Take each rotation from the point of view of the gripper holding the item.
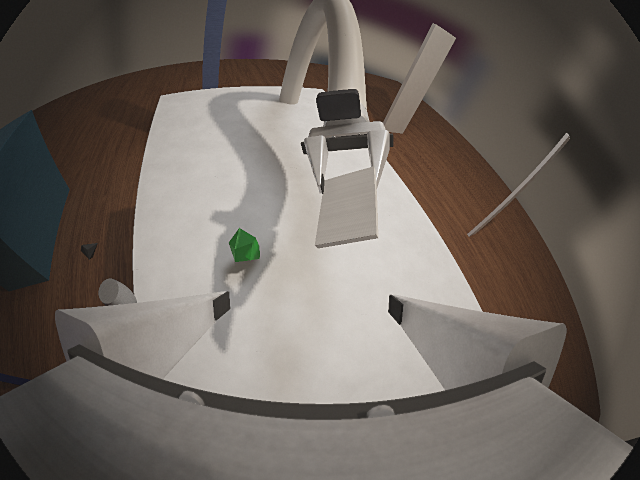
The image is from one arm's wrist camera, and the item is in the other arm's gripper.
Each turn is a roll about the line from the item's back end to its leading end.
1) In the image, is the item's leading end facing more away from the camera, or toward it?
Toward

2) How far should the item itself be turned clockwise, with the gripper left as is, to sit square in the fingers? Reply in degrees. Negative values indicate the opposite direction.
-17.3
